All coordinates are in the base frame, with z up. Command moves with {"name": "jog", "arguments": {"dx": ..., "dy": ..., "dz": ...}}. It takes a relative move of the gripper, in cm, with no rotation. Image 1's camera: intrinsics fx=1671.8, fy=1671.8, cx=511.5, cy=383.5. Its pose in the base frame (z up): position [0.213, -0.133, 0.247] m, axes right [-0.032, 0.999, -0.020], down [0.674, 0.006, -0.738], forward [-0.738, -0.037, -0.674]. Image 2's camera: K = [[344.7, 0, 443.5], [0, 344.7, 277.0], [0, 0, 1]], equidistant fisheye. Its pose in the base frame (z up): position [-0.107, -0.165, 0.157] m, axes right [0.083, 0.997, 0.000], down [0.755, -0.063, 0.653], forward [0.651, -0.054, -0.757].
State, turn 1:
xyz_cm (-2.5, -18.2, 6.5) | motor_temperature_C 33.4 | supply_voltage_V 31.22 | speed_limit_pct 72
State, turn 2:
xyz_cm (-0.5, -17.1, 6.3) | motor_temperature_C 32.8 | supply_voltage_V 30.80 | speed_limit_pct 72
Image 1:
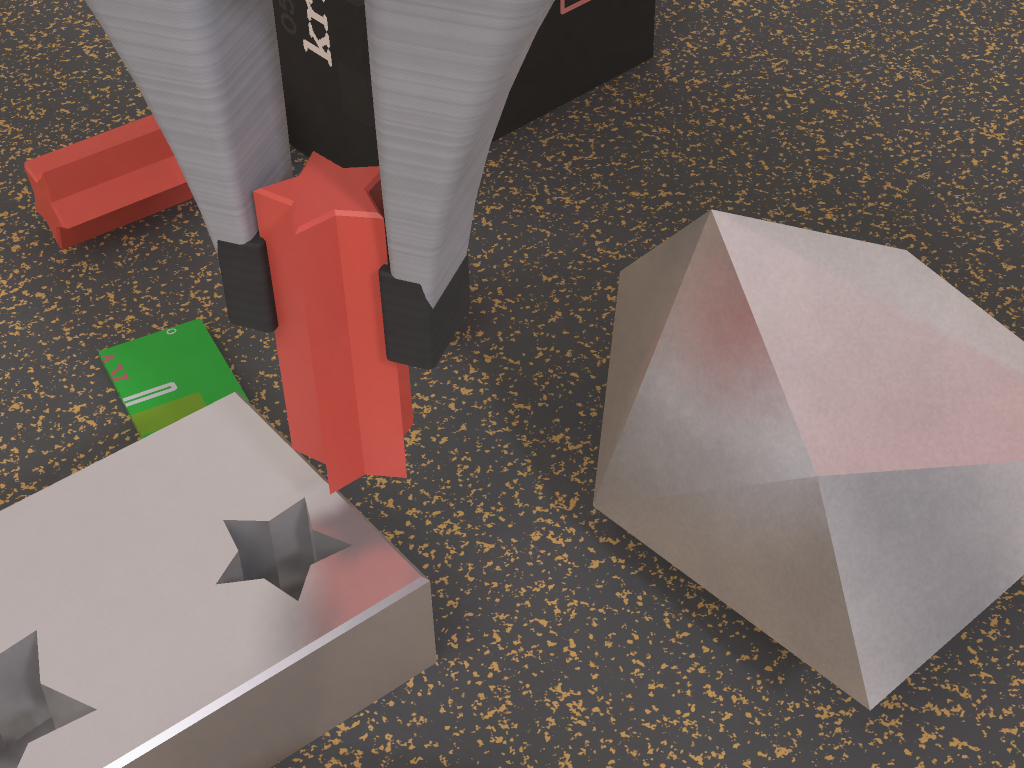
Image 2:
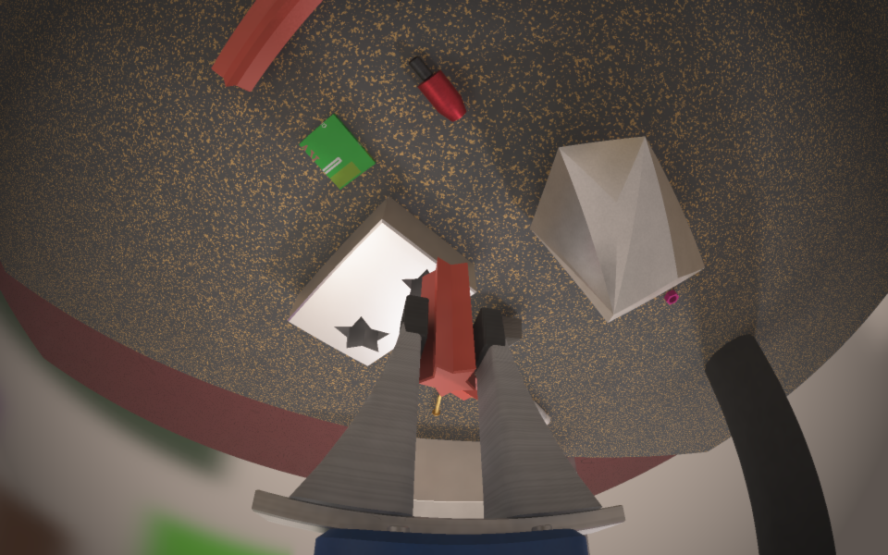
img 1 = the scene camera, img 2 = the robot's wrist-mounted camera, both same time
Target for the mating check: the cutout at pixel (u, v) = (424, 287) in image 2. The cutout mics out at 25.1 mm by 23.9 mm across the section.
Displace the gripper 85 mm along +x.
{"name": "jog", "arguments": {"dx": 8.5, "dy": 0.0, "dz": 0.0}}
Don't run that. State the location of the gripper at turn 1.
(-2.5, -18.2, 6.5)
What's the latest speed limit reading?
72%
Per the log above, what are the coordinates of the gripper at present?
(-0.5, -17.1, 6.3)
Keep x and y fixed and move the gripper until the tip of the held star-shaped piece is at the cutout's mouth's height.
{"name": "jog", "arguments": {"dx": 0.0, "dy": 0.0, "dz": -0.9}}
